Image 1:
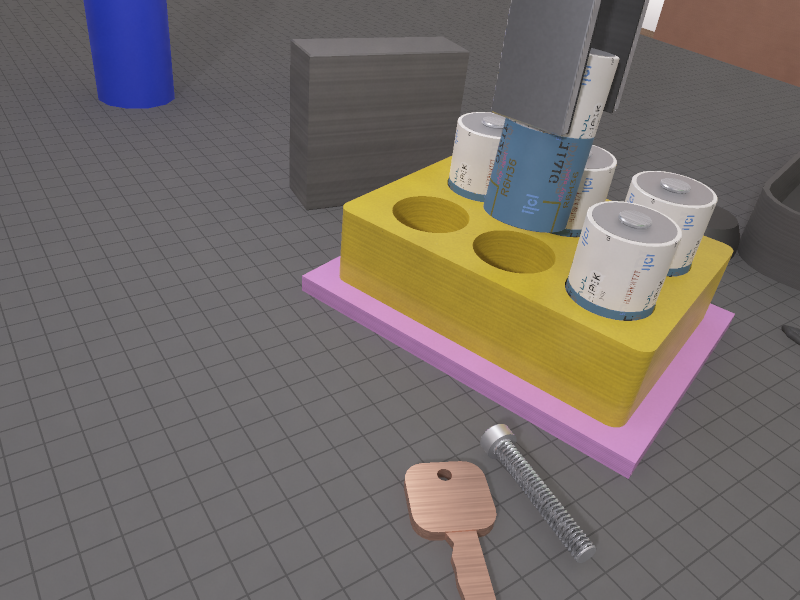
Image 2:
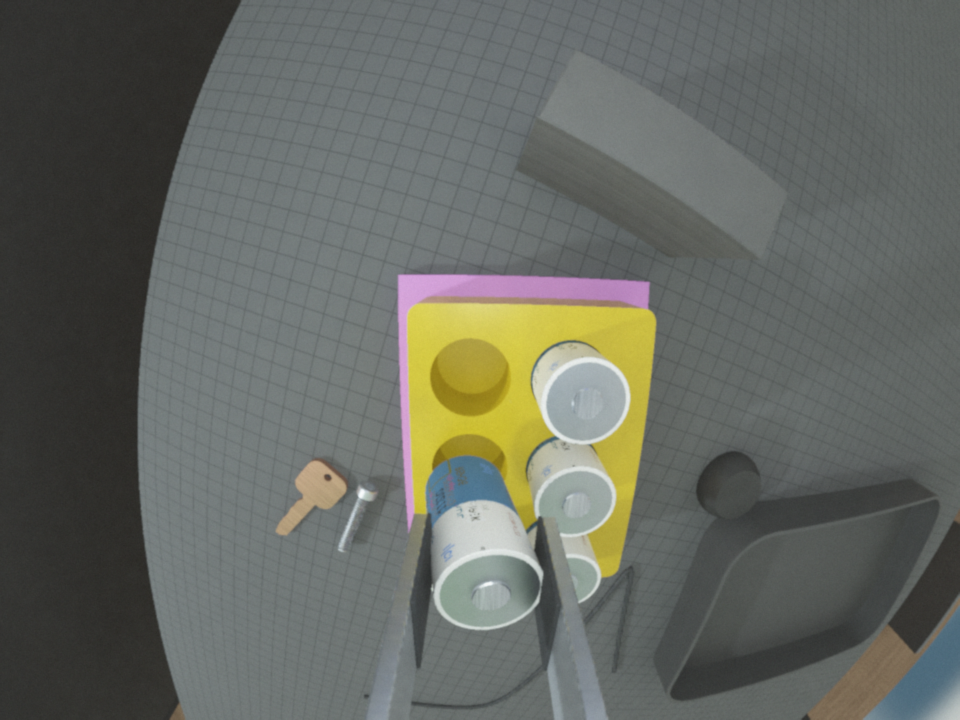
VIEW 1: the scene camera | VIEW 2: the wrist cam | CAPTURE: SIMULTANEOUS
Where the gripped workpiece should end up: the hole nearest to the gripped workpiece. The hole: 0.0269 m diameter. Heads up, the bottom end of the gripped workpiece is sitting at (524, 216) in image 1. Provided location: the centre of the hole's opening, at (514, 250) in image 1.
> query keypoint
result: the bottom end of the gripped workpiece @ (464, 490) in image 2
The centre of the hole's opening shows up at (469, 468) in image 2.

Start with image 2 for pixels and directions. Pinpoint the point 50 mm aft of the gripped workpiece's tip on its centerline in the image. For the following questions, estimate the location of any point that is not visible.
(490, 593)

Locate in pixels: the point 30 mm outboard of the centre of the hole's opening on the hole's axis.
(467, 515)

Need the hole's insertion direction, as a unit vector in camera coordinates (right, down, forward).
[0.00, -0.22, 0.97]

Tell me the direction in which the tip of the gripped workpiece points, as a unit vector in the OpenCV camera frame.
[-0.15, -0.21, 0.97]

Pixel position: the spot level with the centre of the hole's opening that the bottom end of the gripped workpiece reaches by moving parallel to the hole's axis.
(466, 471)

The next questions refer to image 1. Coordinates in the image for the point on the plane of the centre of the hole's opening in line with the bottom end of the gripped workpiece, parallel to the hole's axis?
(515, 253)

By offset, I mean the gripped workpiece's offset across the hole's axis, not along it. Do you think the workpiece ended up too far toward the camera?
Yes

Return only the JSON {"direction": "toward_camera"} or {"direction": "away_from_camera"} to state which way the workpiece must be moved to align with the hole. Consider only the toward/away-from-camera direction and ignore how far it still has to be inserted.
{"direction": "away_from_camera"}

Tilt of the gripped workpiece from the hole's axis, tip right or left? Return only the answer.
Left

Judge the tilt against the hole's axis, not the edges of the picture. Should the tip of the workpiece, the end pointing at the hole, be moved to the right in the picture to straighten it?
Yes

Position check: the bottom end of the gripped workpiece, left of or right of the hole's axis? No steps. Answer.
Right

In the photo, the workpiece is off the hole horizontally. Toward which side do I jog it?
The left side

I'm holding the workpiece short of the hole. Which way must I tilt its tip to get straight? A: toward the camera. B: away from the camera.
B

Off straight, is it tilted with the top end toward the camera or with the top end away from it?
Top away
